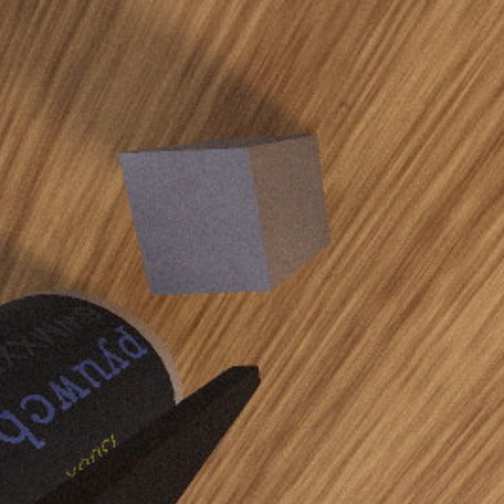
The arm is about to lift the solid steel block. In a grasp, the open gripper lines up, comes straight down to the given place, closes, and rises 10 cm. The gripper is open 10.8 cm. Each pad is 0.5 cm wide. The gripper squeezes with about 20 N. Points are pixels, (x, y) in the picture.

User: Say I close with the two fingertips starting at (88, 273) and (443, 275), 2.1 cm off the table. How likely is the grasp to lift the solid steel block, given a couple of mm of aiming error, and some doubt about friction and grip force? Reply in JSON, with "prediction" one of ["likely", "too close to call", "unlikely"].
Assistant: {"prediction": "too close to call"}
